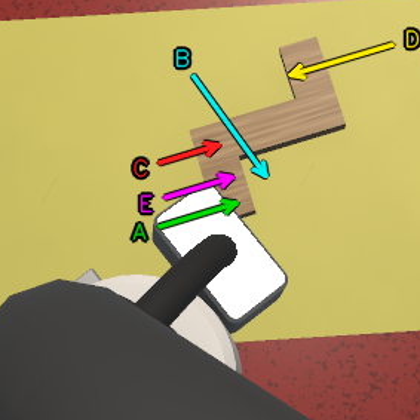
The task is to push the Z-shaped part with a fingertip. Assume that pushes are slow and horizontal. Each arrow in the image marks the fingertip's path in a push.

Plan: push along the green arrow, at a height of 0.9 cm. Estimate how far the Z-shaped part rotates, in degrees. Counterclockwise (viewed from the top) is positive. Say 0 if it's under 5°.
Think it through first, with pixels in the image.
The push goes from (159, 226) to (235, 203).
In the image, it goes mostly right.
The center of mass is at (267, 129).
The push's line passes below the center of mass.
Pushing right, below the center of mass, turns it counterclockwise.
Answer: 10
